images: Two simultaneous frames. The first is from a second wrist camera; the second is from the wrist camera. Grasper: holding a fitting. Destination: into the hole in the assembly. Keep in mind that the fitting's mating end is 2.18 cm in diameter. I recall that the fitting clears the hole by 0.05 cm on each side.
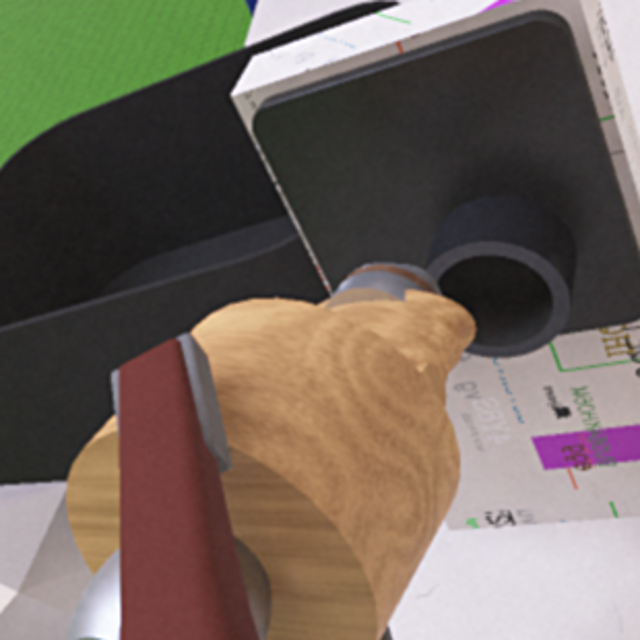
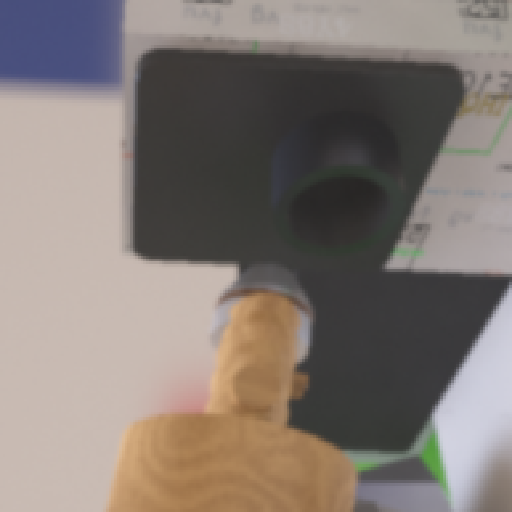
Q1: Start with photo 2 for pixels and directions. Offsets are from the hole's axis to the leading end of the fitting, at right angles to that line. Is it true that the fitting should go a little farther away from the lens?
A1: No
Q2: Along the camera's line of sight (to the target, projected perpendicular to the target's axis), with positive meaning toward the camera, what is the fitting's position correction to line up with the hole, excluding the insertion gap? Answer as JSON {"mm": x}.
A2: {"mm": 6.1}
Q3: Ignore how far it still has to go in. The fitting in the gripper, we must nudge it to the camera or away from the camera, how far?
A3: To the camera, 6.1 mm.
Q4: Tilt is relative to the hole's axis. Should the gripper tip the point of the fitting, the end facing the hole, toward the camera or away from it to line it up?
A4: Away from it
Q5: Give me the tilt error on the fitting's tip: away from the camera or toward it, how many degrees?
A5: Toward the camera, 5°
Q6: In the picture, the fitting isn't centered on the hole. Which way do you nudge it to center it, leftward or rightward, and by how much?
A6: Rightward, 15.8 mm
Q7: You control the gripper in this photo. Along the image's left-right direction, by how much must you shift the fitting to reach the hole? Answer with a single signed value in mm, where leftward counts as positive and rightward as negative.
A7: -15.8 mm
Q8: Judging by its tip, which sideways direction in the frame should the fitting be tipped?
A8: Left
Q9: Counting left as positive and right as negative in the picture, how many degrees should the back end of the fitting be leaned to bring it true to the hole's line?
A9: -11°
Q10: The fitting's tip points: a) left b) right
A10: b
